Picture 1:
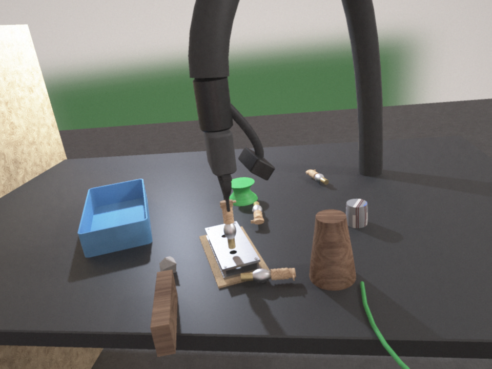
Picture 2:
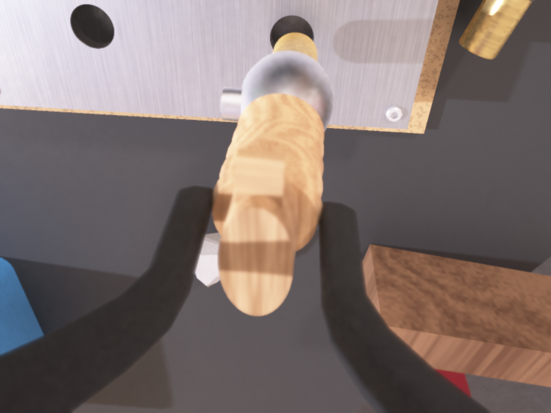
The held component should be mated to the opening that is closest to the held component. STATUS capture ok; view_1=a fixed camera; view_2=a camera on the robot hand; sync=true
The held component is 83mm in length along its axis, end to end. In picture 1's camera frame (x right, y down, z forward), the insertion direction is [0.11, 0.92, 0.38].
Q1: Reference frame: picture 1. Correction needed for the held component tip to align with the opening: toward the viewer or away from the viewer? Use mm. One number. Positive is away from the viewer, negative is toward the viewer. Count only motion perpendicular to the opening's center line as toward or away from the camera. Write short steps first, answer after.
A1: Picture 1: tip at (232, 247), opening at (233, 252)
Picture 2: tip at (295, 54), opening at (291, 38)
Let g be the gap along the axis, d the offset away from picture 1's camera, and s the offset to the right in picture 1
s ≈ -0.7 mm
In picture 1 it looks 7.9 mm out along the axis: 0.85 g + 0.53 d = 7.9
In picture 2 it looks 1.4 mm across the axis (right is positive): -0.99 d + 0.15 s = 1.4
Solving: g = 10.2 mm, d = -1.5 mm
Answer: +1.5
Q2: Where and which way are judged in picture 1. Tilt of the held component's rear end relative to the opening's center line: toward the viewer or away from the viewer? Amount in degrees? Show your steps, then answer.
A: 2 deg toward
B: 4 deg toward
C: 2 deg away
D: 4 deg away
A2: If it were straight, the held component would be seen about 59° from end-on
It's seen about 61° from end-on
Its rear end leans 61 - 59 = 2° away from the viewer, so its tip points toward the viewer
Answer: C
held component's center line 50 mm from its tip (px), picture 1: (228, 219)
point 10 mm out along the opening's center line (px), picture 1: (232, 247)
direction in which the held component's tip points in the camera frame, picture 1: [0.10, 0.94, 0.34]
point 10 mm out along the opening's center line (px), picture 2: (290, 50)
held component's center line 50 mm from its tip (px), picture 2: (278, 144)
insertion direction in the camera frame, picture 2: [0.06, -0.62, 0.78]
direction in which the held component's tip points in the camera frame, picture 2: [0.10, -0.60, 0.79]
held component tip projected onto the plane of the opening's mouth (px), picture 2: (296, 41)
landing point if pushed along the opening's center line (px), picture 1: (232, 252)
